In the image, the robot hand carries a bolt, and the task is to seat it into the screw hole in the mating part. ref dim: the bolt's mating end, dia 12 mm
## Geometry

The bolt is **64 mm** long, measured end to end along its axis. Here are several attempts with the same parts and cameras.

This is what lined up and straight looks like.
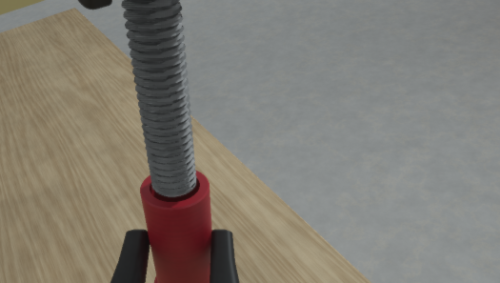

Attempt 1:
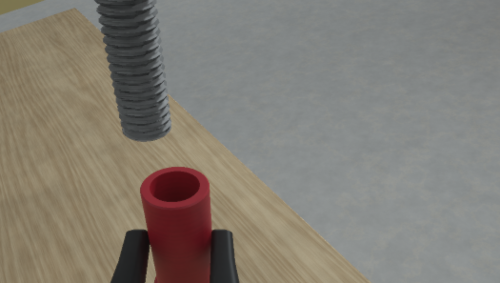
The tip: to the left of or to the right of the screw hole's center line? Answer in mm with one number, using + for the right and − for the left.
-4.7
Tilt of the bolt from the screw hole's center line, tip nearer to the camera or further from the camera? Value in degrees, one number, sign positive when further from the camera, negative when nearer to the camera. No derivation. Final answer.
0
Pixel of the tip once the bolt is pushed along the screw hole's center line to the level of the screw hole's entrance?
(156, 186)
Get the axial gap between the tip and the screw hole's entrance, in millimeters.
17.2 mm

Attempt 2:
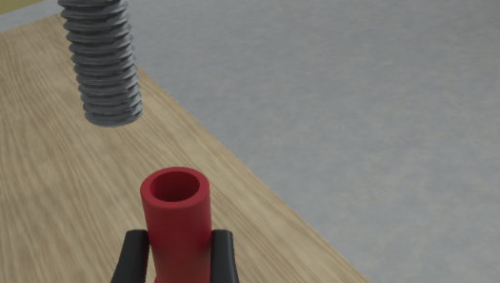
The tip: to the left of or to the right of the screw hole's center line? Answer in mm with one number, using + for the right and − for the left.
-10.8
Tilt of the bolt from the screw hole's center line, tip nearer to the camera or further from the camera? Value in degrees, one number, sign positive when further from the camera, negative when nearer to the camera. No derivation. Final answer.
-2
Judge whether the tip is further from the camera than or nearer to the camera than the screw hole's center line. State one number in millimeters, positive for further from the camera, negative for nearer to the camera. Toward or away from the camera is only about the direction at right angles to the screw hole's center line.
-8.7
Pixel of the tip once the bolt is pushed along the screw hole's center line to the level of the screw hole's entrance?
(136, 213)
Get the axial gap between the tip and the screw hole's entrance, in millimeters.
27.2 mm

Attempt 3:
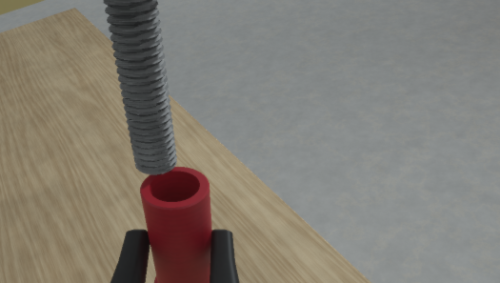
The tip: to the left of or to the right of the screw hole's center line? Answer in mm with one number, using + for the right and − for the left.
-4.0
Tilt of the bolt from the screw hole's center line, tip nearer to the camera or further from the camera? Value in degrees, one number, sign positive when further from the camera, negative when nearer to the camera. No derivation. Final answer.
-1
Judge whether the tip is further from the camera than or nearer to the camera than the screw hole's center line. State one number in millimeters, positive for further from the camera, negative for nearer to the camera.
+10.8
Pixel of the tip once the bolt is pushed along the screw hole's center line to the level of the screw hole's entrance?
(156, 164)
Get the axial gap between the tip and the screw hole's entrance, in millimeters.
0.3 mm

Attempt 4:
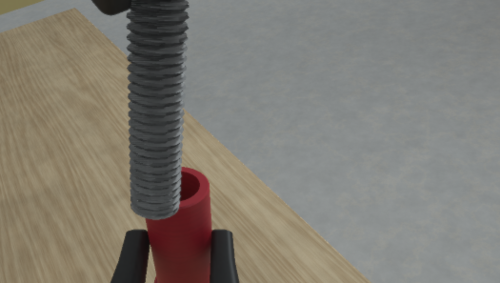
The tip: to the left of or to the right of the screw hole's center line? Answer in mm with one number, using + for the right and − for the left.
-5.6
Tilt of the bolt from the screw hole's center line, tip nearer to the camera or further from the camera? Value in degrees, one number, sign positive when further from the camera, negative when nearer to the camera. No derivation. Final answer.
-6
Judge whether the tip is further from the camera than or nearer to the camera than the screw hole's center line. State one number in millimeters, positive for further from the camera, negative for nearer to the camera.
-10.0
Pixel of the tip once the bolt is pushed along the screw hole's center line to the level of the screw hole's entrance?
(156, 213)
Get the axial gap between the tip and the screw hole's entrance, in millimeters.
2.1 mm

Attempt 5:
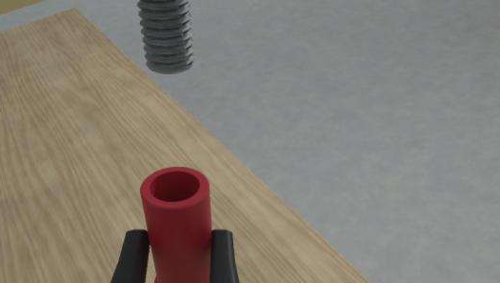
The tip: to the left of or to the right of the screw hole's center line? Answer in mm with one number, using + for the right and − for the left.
+2.5
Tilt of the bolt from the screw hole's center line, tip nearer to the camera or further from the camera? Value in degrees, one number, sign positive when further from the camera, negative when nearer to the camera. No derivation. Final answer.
+1
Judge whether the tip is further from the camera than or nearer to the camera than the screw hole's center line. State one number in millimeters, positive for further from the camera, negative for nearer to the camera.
+12.6
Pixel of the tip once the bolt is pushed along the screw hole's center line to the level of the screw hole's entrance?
(180, 158)
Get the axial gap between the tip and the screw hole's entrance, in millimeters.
27.6 mm
